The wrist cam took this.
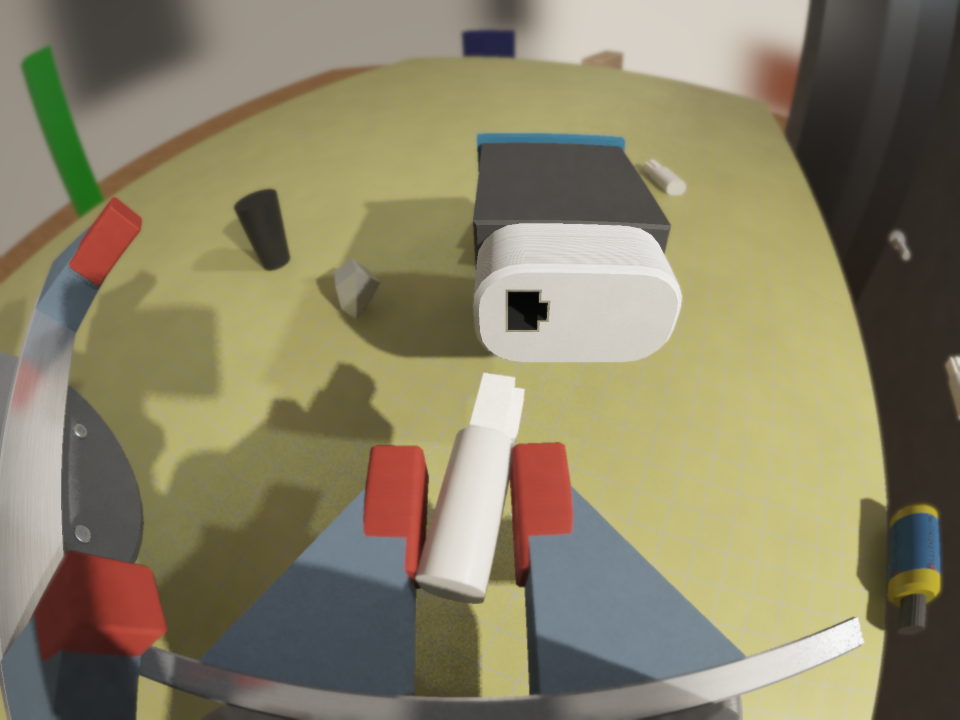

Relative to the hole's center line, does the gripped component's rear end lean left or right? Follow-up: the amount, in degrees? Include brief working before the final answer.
Tip at (498, 391)
30 mm back along its center line: (468, 518)
If it were straight, that would be at (495, 520)
The difference has a component of 27.1 px left
At about 5.55 px/mm, that's 27.1 / 5.55 = 4.9 mm
Its rear end leans asin(4.9 / 30) = 9° that way, so its tip points right
Answer: 9° left
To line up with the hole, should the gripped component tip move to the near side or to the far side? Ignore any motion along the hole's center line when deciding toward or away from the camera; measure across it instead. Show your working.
Tip at (498, 391), hole at (523, 311)
Gap along the axis ≈ 21.0 mm
Pushed straight in, it lands at (500, 327)
Its miss has a component of 15.6 px to the far side
Scale that way ≈ 3.05 px/mm
Offset = 15.6 / 3.05 = 5.1 mm
Answer: near side
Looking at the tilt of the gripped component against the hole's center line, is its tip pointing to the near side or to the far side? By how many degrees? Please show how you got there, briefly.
If it were straight, the gripped component would be seen about 51° from end-on
It's seen about 52° from end-on
Its rear end leans 52 - 51 = 1° to the far side, so its tip points to the near side
Answer: 1° to the near side
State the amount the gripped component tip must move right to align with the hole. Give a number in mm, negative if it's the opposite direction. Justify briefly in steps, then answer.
Tip at (498, 391), hole at (523, 311)
Gap along the axis ≈ 21.0 mm
Pushed straight in, it lands at (500, 327)
Its miss has a component of 23.4 px left
Scale that way ≈ 4.05 px/mm
Offset = 23.4 / 4.05 = 5.8 mm
Answer: 5.8
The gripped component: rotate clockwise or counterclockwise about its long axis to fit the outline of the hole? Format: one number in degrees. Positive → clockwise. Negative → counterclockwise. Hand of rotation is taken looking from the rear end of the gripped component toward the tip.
-2
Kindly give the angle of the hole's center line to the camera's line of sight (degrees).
40
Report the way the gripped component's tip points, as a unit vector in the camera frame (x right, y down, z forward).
[0.20, -0.72, 0.66]
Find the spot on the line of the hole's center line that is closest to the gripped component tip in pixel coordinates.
(525, 376)
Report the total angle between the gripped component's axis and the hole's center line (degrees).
9
